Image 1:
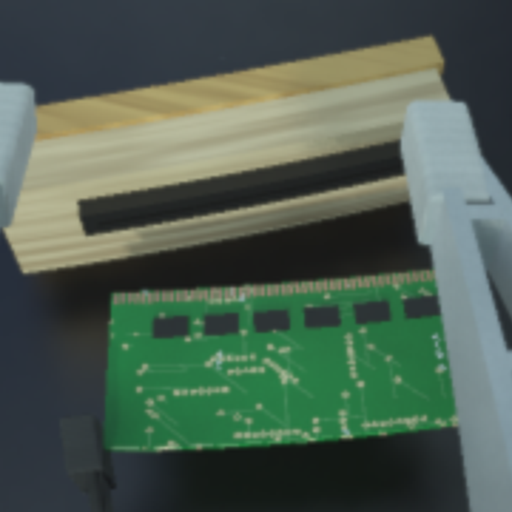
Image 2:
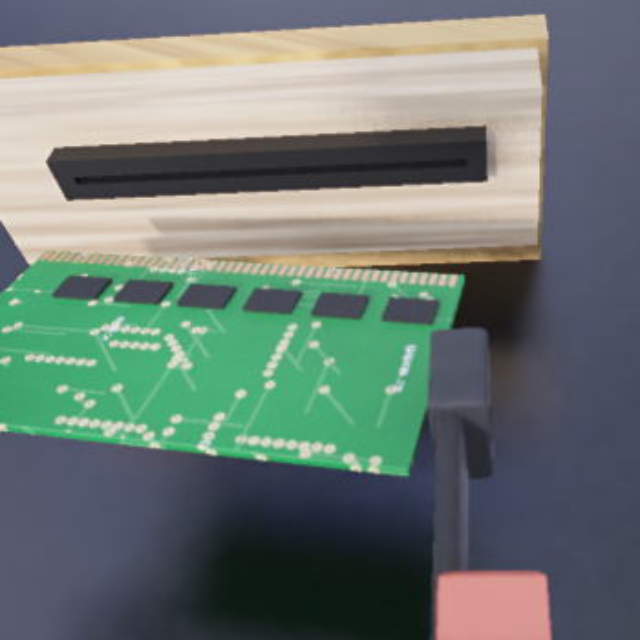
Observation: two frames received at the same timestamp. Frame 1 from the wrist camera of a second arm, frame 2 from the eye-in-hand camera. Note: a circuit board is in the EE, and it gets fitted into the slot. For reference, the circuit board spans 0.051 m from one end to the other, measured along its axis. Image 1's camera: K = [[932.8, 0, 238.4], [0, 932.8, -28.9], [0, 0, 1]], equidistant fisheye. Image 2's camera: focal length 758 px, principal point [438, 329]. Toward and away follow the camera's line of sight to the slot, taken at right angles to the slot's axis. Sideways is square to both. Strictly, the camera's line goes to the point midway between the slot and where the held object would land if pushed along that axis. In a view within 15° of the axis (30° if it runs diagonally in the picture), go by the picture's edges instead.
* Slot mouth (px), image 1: [253, 196]
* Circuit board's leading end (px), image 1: [277, 285]
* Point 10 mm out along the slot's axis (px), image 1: [260, 223]
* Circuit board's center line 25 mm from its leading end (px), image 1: [283, 357]
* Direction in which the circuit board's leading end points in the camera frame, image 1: [-0.04, -0.56, 0.83]
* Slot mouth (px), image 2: [267, 172]
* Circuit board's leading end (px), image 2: [245, 264]
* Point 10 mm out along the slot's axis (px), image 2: [259, 198]
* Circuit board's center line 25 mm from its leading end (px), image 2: [194, 339]
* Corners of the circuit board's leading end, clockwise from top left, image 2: [56, 250], [452, 274], [452, 280], [59, 256]
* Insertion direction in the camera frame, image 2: [0.03, -0.74, 0.67]
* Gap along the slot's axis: 30.8 mm
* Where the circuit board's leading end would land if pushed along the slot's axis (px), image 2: [270, 177]
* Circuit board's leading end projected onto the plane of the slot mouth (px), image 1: [254, 199]

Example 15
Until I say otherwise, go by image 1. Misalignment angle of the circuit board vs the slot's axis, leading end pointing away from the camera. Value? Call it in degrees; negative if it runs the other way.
9.6

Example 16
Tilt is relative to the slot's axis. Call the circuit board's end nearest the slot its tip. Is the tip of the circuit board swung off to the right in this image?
Yes.

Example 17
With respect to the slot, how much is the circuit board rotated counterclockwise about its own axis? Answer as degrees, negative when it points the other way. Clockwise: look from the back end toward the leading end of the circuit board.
0.3

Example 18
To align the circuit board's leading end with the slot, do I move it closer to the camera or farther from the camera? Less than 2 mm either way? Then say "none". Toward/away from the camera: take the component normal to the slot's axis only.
none

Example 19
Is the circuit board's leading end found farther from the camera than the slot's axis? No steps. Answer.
Yes
